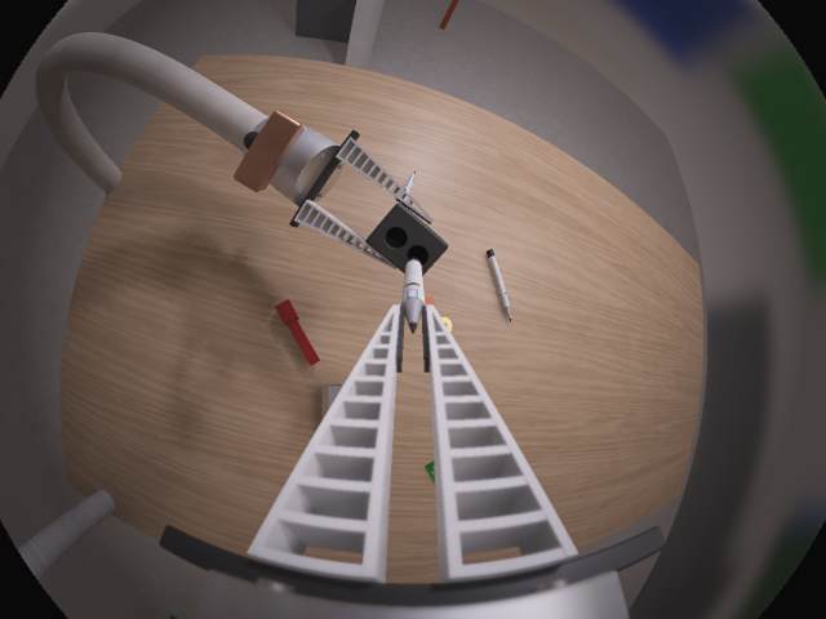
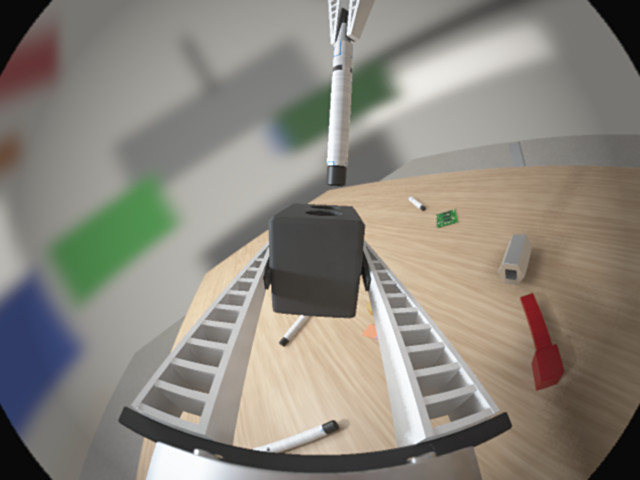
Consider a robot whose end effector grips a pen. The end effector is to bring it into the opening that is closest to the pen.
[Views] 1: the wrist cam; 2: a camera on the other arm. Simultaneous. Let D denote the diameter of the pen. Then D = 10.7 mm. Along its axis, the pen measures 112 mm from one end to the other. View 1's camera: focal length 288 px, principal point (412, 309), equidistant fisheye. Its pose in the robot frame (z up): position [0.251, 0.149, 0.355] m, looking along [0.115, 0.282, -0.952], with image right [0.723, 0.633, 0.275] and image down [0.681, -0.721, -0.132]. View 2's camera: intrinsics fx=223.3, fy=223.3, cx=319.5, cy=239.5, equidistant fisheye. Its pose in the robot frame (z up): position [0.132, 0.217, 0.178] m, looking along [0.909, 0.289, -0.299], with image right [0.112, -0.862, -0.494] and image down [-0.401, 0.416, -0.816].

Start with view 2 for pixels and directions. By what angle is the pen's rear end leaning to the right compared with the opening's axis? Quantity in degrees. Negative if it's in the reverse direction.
+2
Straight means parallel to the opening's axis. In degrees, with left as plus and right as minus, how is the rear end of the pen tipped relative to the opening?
-2°
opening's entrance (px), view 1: (417, 255)
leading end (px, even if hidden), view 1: (413, 264)
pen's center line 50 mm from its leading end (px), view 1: (413, 283)
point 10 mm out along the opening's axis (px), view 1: (418, 258)
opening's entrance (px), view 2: (325, 207)
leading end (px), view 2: (335, 185)
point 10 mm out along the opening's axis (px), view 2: (326, 189)
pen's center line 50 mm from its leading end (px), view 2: (341, 98)
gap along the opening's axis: 12.0 mm
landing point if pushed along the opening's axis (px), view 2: (334, 207)
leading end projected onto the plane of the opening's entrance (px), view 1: (413, 260)
